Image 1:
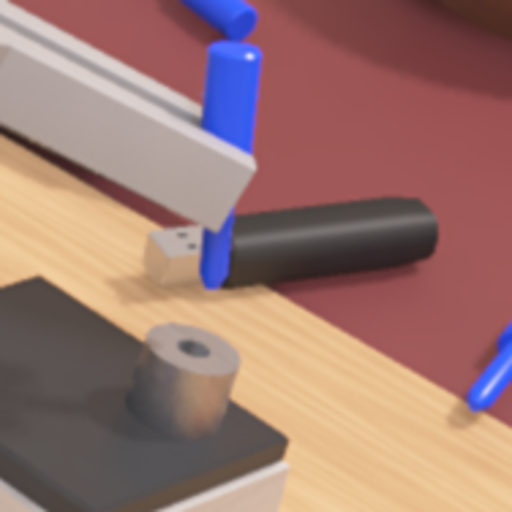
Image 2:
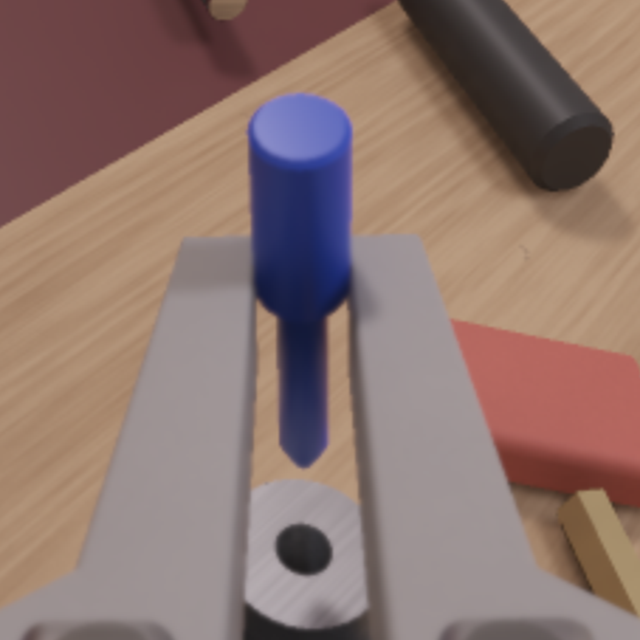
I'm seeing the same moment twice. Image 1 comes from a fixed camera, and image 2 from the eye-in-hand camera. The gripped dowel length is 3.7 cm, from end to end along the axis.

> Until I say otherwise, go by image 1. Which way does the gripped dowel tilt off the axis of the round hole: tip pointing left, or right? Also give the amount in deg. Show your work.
Tip at (211, 288)
30 mm back along its center line: (230, 96)
If it were straight, that would be at (268, 111)
The difference has a component of 41.1 px left
At about 6.97 px/mm, that's 41.1 / 6.97 = 5.9 mm
Its rear end leans asin(5.9 / 30) = 11° that way, so its tip points right
So: right, 11°

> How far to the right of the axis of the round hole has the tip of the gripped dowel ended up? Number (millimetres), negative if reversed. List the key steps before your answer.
Tip at (211, 288), round hole at (193, 348)
Gap along the axis ≈ 10.0 mm
Pushed straight in, it lands at (192, 344)
Its miss has a component of 2.1 px left
Scale that way ≈ 6.76 px/mm
Offset = 2.1 / 6.76 = 0.3 mm
So: -0.3

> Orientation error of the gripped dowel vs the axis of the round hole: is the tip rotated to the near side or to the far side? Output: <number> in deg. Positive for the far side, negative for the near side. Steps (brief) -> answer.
If it were straight, the gripped dowel would be seen about 64° from end-on
It's seen about 71° from end-on
Its rear end leans 71 - 64 = 7° to the far side, so its tip points to the near side
So: -7

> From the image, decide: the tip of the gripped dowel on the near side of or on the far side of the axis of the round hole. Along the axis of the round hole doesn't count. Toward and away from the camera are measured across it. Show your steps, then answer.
Image 1: tip at (211, 288), round hole at (193, 348)
Image 2: tip at (304, 457), round hole at (303, 549)
Let g be the gap along the axis, d the offset away from image 1's camera, and s the offset to the right in image 1
s ≈ -0.3 mm
In image 1 it looks 9.4 mm out along the axis: 0.89 g + 0.46 d = 9.4
In image 2 it looks -1.3 mm across the axis (right is positive): -1.0 d + 0.02 s = -1.3
Solving: g = 9.9 mm, d = 1.3 mm
So: far side
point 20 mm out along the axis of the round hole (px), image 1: (230, 234)
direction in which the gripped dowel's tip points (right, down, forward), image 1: [-0.05, 0.96, 0.29]
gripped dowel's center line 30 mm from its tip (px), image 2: (300, 198)
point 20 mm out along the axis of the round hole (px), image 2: (335, 362)
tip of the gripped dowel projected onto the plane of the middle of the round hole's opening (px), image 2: (289, 548)
